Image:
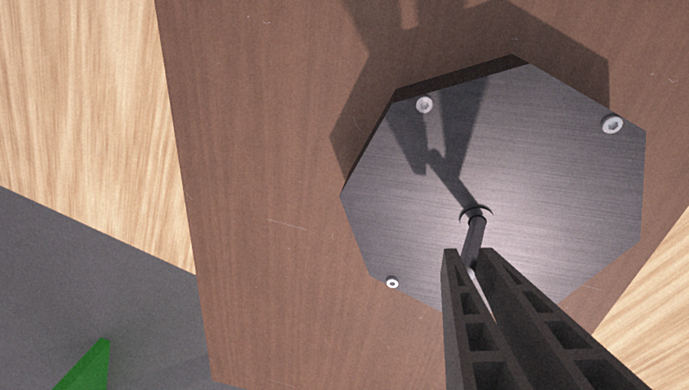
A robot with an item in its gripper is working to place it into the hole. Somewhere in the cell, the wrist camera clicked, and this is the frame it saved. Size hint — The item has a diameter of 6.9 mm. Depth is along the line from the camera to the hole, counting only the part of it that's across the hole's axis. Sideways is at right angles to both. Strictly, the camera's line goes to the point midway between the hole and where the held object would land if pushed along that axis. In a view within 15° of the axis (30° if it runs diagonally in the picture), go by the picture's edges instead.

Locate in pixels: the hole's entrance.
x=477, y=222

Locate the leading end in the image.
x=478, y=223

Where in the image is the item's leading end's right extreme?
x=485, y=222

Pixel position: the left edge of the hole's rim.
x=467, y=224

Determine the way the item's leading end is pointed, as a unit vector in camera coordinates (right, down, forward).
[0.44, -0.45, 0.78]

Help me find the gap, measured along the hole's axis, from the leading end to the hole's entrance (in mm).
3.0 mm

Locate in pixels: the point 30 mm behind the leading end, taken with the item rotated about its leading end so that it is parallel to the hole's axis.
x=490, y=265

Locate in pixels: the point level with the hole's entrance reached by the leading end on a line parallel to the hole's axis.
x=477, y=219

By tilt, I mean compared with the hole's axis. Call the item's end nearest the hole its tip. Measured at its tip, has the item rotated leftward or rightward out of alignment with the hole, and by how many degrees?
Rightward, 15°

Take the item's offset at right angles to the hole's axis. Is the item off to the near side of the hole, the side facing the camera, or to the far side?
near

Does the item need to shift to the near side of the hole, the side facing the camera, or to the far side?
far
